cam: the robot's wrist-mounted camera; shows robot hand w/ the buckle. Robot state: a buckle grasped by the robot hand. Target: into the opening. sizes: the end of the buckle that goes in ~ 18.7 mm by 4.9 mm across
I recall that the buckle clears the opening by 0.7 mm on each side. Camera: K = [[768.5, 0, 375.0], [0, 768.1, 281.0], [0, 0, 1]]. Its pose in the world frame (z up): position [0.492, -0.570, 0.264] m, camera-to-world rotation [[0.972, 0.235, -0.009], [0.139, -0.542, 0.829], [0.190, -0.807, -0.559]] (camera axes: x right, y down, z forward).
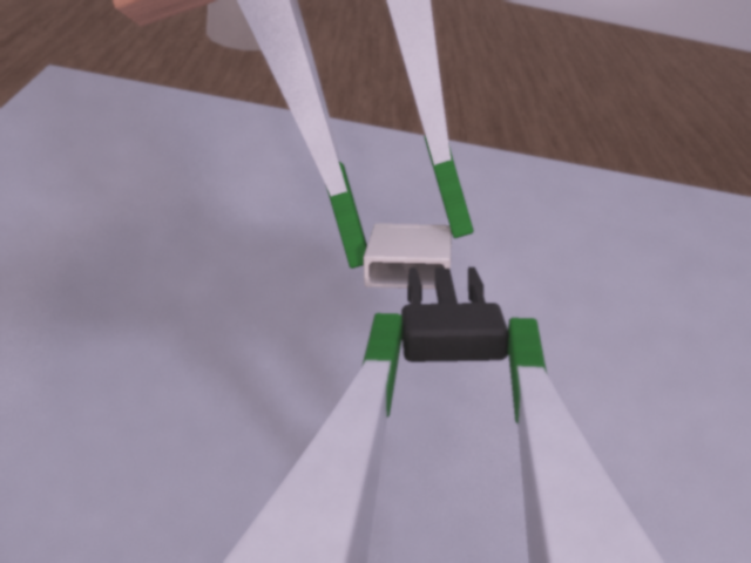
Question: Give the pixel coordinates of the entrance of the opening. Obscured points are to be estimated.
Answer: (406, 273)
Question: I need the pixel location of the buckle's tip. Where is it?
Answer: (442, 275)
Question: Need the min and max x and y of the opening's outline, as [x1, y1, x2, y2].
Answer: [368, 261, 444, 285]
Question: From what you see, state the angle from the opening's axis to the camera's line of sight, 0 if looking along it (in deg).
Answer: 24
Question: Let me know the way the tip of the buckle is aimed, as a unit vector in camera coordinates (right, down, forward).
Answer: [-0.01, -0.43, 0.90]
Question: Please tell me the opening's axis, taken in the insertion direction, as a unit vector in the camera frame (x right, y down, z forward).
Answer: [0.11, -0.41, 0.91]
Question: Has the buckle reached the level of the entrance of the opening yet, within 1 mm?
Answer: No
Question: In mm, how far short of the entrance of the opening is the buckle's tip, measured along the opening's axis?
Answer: 5.4 mm
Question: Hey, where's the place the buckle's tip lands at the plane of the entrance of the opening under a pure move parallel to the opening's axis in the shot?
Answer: (442, 267)
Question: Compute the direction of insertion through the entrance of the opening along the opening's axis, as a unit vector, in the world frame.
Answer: [0.00, 0.99, -0.16]
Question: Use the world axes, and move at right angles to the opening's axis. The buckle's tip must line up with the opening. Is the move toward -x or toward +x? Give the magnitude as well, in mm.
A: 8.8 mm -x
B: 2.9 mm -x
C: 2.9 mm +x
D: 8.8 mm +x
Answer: A
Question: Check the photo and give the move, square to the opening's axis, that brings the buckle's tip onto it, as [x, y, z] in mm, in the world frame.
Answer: [-8.8, -0.6, -4.0]
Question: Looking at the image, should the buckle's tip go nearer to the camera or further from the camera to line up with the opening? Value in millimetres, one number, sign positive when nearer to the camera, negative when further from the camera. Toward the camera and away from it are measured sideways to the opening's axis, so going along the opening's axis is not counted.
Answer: -3.0
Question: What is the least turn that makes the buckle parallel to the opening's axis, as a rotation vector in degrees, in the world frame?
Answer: [0, -1, -7]
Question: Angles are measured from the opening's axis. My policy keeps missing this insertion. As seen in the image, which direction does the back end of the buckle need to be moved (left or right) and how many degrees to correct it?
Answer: Left, 7 degrees
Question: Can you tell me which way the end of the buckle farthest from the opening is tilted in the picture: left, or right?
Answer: Right
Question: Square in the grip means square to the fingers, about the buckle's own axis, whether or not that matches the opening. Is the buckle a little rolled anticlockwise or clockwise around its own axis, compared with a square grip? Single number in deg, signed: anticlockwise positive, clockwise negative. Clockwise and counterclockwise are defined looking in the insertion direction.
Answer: 0
